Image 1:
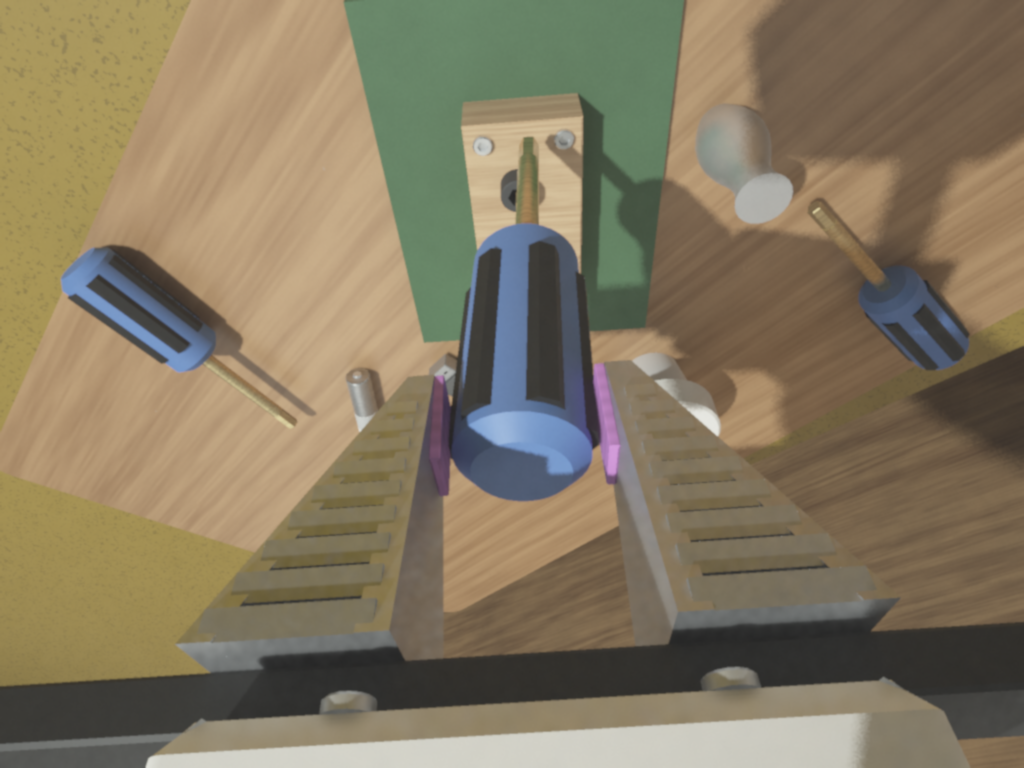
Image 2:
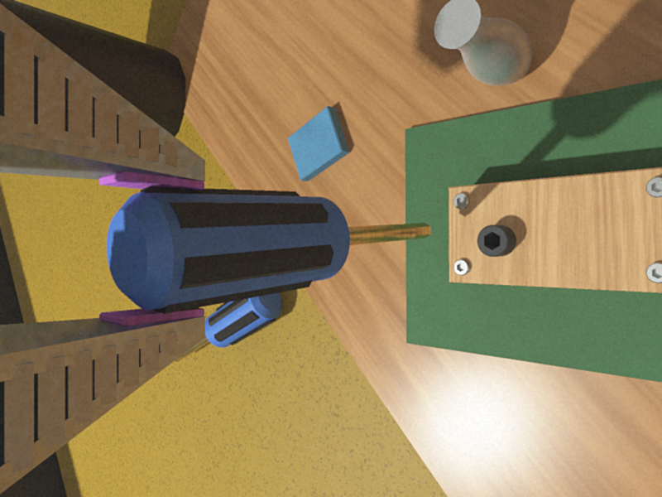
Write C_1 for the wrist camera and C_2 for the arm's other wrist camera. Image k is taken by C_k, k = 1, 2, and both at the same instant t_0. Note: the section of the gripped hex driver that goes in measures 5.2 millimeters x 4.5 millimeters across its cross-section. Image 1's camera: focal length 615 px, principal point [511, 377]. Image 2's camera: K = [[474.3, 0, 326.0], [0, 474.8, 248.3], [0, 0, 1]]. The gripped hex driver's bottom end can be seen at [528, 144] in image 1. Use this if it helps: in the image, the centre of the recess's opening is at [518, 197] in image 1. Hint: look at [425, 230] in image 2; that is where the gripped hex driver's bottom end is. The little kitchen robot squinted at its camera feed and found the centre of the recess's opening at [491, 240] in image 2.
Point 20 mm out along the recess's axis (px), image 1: [520, 235]
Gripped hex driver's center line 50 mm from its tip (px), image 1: [526, 257]
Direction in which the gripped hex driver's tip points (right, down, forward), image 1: [0.03, -0.73, 0.69]
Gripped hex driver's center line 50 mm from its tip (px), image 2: [327, 237]
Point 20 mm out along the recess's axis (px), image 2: [464, 240]
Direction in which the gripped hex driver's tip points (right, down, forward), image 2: [0.66, -0.07, 0.75]
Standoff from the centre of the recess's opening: 7.9 mm
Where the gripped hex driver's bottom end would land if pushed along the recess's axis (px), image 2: [436, 230]
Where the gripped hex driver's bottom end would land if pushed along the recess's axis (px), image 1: [527, 130]

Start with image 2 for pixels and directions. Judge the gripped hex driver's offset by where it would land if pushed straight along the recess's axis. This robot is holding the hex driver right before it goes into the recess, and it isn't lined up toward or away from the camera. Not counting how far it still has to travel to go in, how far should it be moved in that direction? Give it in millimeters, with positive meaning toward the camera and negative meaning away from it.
+19.8 mm

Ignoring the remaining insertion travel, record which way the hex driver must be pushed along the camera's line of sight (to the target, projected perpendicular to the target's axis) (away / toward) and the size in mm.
Toward, 19.8 mm

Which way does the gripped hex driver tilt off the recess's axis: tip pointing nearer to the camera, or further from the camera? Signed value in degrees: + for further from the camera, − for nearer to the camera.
0

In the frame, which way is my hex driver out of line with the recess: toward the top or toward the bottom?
top

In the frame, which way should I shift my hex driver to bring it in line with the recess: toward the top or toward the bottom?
bottom

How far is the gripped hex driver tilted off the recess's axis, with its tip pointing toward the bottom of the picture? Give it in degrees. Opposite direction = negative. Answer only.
-3

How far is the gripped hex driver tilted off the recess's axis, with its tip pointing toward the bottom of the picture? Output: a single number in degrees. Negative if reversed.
-3

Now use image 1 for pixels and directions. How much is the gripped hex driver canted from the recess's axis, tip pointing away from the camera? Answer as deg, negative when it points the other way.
0
